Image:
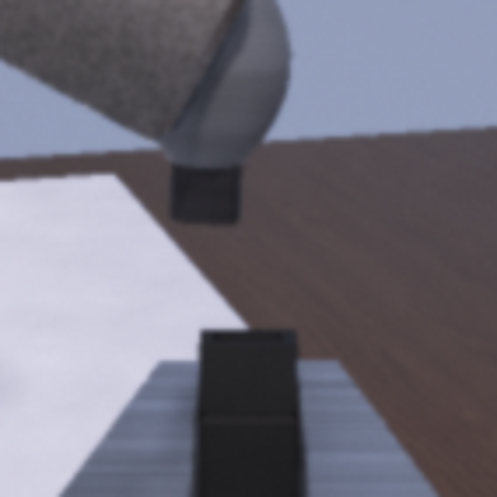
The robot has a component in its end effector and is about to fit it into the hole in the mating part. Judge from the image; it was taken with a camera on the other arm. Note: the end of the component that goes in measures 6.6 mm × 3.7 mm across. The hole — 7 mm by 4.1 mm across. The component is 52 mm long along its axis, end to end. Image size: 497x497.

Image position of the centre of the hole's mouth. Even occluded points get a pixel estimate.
(248, 336)
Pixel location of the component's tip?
(206, 219)
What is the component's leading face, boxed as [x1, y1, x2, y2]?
[168, 212, 242, 227]
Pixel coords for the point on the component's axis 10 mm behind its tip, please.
(207, 118)
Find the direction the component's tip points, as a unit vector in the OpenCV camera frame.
[-0.03, 0.94, 0.33]
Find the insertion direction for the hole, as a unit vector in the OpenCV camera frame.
[0.00, 0.98, 0.21]
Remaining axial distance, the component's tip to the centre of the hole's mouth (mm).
11.8 mm
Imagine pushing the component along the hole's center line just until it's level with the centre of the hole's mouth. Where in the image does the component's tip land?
(206, 337)
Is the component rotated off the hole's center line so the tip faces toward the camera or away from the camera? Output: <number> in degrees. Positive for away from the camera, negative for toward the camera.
7
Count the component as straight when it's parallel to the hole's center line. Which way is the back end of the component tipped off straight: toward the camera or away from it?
The back end is tipped toward the camera.
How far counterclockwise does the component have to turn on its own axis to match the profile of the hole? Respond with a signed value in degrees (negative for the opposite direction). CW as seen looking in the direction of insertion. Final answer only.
9
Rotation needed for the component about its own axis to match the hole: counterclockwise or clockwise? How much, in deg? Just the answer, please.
counterclockwise, 9 degrees
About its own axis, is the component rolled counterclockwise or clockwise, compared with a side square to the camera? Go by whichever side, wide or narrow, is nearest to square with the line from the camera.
clockwise
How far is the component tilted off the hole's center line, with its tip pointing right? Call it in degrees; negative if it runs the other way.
-1
